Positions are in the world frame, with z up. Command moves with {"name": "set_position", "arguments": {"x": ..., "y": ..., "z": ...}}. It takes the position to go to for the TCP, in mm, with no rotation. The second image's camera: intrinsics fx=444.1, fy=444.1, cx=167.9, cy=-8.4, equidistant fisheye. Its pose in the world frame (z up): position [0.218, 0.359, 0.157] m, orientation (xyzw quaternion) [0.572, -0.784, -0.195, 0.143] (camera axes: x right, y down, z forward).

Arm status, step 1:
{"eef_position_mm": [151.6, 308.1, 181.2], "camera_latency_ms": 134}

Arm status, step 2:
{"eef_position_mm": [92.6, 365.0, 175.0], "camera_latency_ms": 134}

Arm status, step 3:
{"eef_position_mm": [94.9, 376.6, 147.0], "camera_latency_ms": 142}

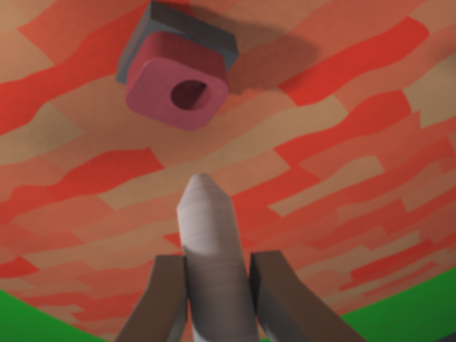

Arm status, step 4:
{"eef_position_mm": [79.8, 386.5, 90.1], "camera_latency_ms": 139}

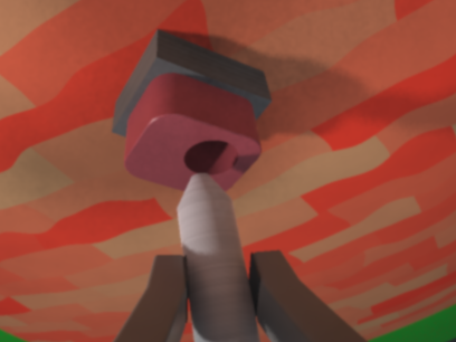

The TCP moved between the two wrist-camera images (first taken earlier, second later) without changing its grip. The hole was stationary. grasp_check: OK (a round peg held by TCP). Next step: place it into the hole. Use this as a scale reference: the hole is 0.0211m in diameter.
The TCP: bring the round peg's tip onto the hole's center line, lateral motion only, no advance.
{"name": "set_position", "arguments": {"x": 78.2, "y": 382.0, "z": 90.1}}
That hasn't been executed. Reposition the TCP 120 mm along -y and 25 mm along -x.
{"name": "set_position", "arguments": {"x": 54.8, "y": 266.5, "z": 90.1}}
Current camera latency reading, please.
139 ms
